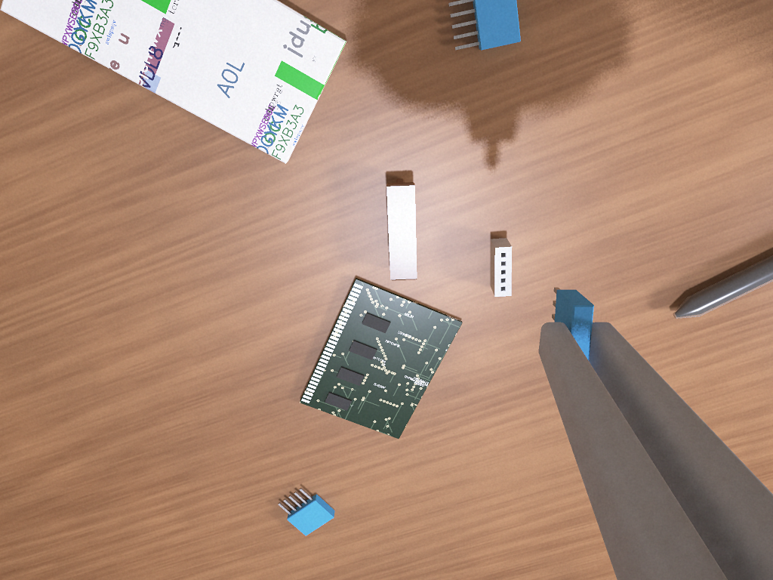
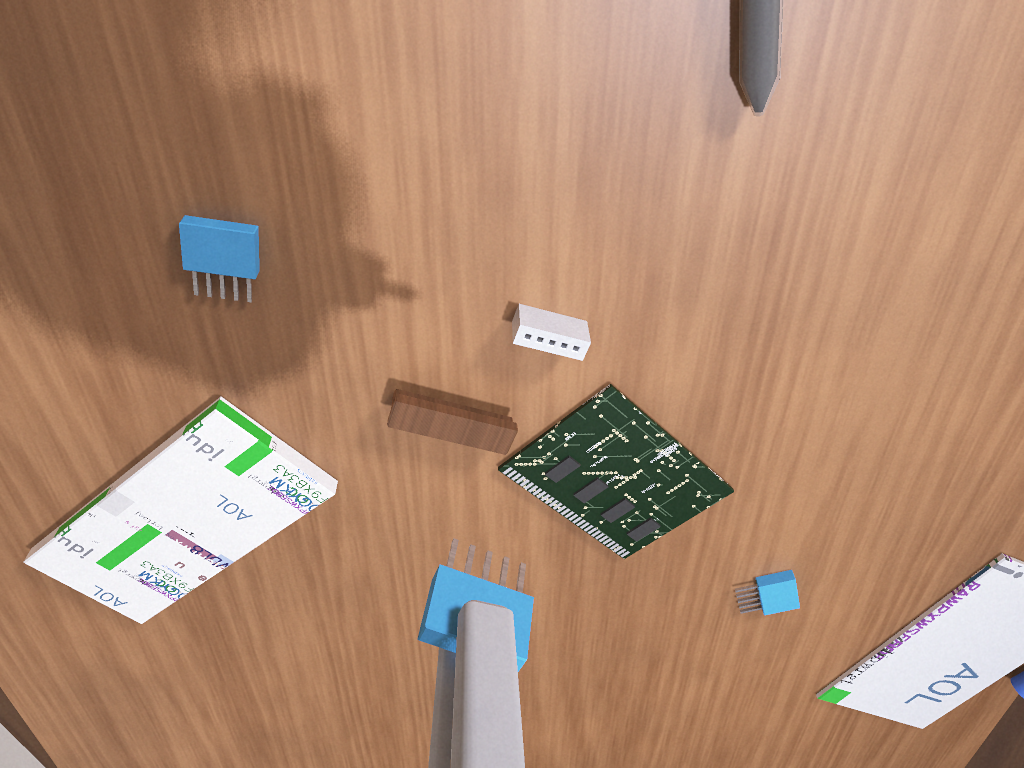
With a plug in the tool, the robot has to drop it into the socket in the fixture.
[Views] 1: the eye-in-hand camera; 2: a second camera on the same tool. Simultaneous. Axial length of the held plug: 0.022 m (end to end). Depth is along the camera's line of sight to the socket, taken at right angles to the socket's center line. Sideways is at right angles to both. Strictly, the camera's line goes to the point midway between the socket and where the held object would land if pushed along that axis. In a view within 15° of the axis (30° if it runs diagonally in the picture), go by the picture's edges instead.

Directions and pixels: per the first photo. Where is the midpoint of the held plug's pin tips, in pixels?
(553, 315)

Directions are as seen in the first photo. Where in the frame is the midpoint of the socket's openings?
(503, 272)

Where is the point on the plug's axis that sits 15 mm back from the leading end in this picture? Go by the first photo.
(570, 335)

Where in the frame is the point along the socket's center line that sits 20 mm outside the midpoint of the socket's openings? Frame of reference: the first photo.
(513, 292)

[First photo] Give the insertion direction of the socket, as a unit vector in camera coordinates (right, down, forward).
[0.00, -0.39, 0.92]

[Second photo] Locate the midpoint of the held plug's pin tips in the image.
(489, 552)

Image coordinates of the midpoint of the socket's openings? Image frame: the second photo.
(552, 343)

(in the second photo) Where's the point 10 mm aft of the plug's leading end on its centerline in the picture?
(481, 593)

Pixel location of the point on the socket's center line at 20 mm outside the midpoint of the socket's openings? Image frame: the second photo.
(557, 388)

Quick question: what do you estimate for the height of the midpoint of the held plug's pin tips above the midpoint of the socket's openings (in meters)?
0.0766 m

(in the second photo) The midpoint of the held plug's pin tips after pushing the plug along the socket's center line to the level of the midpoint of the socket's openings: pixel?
(488, 330)

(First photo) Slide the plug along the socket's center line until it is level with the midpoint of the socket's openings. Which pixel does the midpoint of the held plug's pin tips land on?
(500, 228)

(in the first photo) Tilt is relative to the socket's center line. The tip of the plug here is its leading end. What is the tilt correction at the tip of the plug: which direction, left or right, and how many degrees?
Right, 4°

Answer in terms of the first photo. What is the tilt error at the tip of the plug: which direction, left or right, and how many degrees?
Left, 4°

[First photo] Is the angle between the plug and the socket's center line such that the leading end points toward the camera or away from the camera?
away

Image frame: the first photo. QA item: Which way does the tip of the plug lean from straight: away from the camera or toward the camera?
The tip leans 7° away from the camera.

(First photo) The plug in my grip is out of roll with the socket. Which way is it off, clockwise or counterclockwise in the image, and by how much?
Clockwise, by 4°.

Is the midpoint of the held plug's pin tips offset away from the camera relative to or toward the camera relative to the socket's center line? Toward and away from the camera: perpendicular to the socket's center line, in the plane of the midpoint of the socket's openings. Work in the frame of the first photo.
toward

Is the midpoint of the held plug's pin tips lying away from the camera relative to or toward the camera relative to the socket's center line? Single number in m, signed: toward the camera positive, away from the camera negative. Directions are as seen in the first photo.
+0.0164

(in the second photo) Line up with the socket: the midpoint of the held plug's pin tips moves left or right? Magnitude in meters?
right, 0.0171 m

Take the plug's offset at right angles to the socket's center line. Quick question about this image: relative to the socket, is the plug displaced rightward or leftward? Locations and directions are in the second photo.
It's displaced leftward.

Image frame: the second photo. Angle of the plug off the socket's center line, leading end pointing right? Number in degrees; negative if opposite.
+8

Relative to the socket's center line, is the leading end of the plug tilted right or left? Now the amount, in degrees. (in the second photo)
right, 8°
